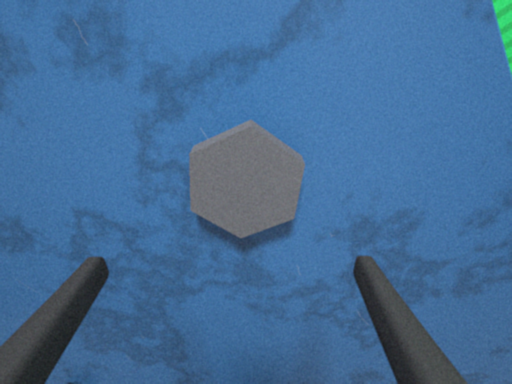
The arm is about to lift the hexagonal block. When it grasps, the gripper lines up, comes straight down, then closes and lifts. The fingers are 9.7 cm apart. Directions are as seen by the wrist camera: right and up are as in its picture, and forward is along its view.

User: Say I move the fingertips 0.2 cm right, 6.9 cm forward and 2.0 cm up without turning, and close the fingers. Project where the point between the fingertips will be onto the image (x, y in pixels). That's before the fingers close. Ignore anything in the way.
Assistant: (243, 205)

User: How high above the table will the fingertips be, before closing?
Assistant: 0.9 cm

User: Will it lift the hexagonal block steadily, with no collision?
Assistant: Yes.
